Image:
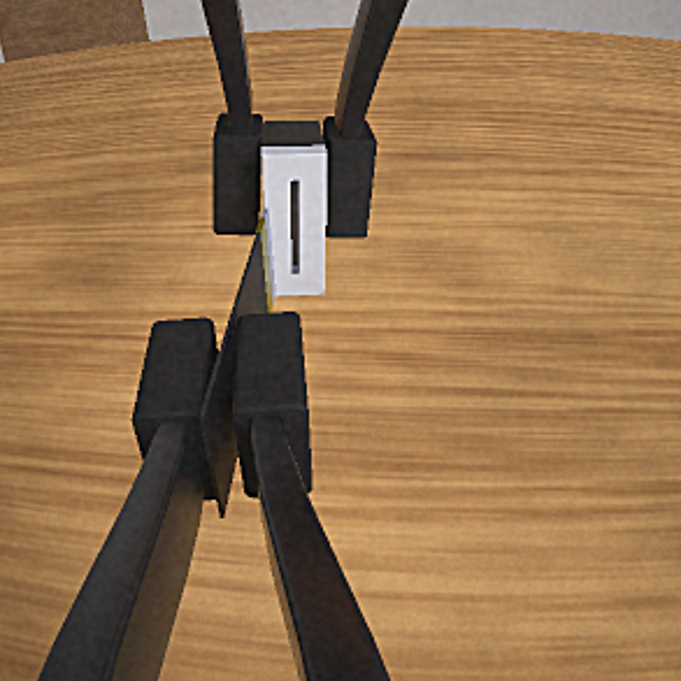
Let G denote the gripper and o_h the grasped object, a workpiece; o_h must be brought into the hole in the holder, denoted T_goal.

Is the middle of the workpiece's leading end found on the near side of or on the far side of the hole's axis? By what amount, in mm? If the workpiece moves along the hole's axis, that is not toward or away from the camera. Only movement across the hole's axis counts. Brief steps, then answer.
Tip at (269, 253), hole at (294, 229)
Gap along the axis ≈ 1.9 mm
Pushed straight in, it lands at (269, 248)
Its miss has a component of 18.0 px to the far side
Scale that way ≈ 4.33 px/mm
Offset = 18.0 / 4.33 = 4.2 mm
=> 4.2 mm to the far side
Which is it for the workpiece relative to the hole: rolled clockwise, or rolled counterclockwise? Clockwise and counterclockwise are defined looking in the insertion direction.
Counterclockwise
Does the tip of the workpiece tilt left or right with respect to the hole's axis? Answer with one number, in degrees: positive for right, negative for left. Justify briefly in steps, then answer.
Tip at (269, 253)
50 mm back along its center line: (224, 425)
If it were straight, that would be at (273, 419)
The difference has a component of 50.5 px left
At about 6.86 px/mm, that's 50.5 / 6.86 = 7.4 mm
Its back end leans asin(7.4 / 50) = 9° that way, so its tip points right
=> 9
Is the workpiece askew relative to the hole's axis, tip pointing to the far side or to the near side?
Near side
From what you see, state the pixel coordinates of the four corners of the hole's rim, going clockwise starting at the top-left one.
(290, 181), (298, 181), (298, 274), (291, 274)
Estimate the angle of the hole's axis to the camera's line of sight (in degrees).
27
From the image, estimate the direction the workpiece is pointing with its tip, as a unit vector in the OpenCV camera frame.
[0.09, -0.60, 0.80]
